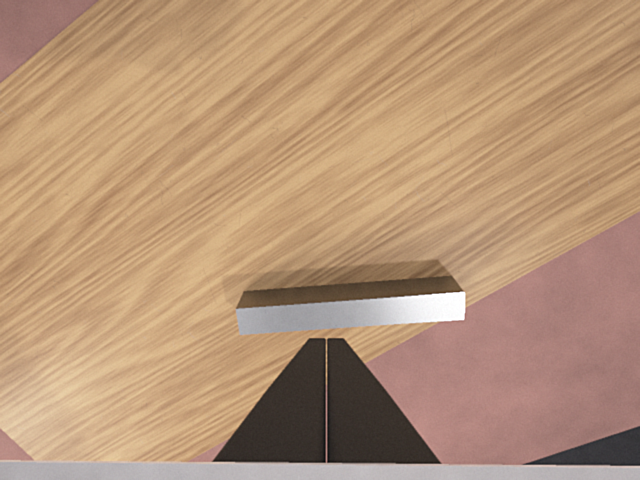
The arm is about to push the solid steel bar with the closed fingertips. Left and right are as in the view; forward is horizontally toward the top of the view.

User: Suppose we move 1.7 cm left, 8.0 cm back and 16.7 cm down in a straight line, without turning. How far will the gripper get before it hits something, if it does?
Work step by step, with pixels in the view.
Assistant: Path of the gripper's tip: [326, 351] to [302, 321]
Height above the table: 17.4 cm to 0.7 cm
After 16.2 cm, a finger hits the solid steel bar at [303, 328].
Answer: About 16.2 cm
